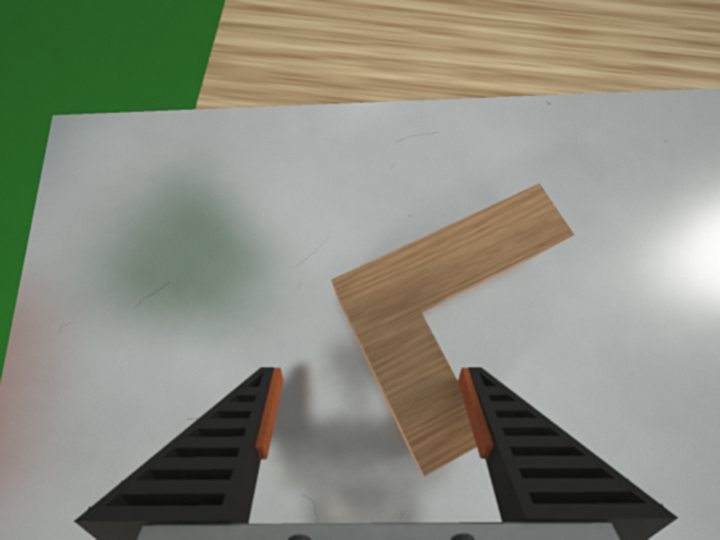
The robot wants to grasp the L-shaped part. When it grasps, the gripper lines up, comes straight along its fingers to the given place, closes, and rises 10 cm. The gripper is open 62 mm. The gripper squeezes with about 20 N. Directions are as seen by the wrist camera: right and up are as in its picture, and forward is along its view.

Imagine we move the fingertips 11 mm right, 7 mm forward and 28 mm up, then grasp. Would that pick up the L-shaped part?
No

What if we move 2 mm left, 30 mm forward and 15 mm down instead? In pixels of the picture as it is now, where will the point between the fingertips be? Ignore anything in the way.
(364, 388)
